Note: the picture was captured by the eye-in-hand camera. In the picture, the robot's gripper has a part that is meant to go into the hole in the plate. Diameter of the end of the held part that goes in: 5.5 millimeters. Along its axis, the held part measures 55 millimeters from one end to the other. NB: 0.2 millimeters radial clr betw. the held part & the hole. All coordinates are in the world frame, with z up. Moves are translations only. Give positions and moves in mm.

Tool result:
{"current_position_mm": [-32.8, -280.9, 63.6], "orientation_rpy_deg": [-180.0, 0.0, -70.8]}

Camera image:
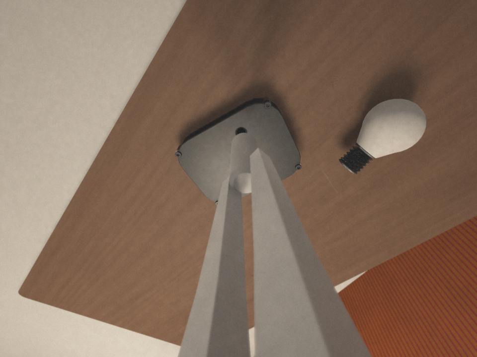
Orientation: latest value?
[-180.0, 0.0, -70.8]

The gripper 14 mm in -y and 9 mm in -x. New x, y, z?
[-41.8, -294.9, 63.6]
